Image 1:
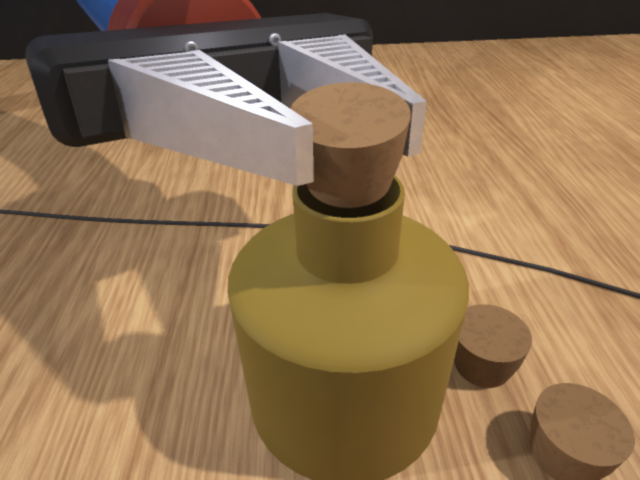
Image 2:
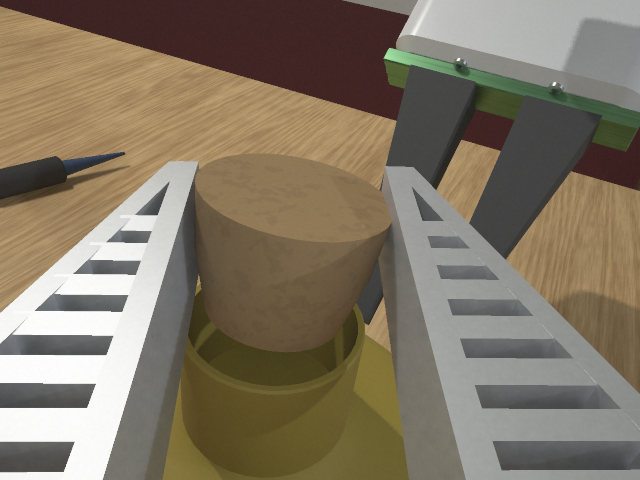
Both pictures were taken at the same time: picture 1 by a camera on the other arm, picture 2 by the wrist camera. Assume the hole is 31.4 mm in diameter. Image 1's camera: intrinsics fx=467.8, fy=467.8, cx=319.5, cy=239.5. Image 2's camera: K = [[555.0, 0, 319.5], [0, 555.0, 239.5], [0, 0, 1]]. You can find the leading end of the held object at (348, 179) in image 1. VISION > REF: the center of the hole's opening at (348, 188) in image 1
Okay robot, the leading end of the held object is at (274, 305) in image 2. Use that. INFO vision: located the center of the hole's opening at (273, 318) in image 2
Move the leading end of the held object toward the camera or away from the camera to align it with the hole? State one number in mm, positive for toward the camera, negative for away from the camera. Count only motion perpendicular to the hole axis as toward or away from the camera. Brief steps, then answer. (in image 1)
Image 1: bottom at (348, 179), hole at (348, 188)
Image 2: bottom at (274, 305), hole at (273, 318)
Let g be the gap along the axis, d the offset away from image 1's camera, and s the offset to the right in image 1
s ≈ 0.0 mm
In image 1 it looks 2.6 mm out along the axis: 0.85 g + 0.53 d = 2.6
In image 2 it looks 2.3 mm out along the axis: 0.73 g - 0.57 d + 0.38 s = 2.3
Solving: g = 3.1 mm, d = -0.1 mm
Final answer: -0.1
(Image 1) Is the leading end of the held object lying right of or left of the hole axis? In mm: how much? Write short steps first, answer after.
Bottom at (348, 179), hole at (348, 188)
Gap along the axis ≈ 3.1 mm
Pushed straight in, it lands at (348, 188)
Its miss has a component of 0.1 px right
Scale that way ≈ 3.29 px/mm
Offset = 0.1 / 3.29 = 0.0 mm
Final answer: 0.0 mm
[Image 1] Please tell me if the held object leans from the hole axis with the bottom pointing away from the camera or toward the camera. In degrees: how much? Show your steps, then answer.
If it were straight, the held object would be seen about 59° from end-on
It's seen about 51° from end-on
Its top leans 59 - 51 = 8° toward the camera, so its bottom points away from the camera
Final answer: Away, 8°
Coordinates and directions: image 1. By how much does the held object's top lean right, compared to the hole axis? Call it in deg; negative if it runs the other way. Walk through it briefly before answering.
Bottom at (348, 179)
20 mm back along its center line: (349, 121)
If it were straight, that would be at (349, 116)
The difference has a component of 0.5 px left
At about 3.69 px/mm, that's 0.5 / 3.69 = 0.1 mm
Its top leans asin(0.1 / 20) = 0° that way
Final answer: 0
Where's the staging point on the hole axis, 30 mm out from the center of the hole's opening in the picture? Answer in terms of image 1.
(350, 91)
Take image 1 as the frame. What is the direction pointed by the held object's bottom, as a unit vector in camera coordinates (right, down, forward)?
[0.04, 0.69, 0.72]
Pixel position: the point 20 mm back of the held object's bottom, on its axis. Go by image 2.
(293, 206)
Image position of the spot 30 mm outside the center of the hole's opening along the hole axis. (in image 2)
(286, 174)
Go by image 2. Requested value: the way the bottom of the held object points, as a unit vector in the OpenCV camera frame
[-0.19, 0.86, 0.47]
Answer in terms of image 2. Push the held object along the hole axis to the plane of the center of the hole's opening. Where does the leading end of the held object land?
(273, 318)
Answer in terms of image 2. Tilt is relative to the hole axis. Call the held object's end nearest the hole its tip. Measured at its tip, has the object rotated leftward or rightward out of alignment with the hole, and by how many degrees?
Leftward, 5°
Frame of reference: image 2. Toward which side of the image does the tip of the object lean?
Left
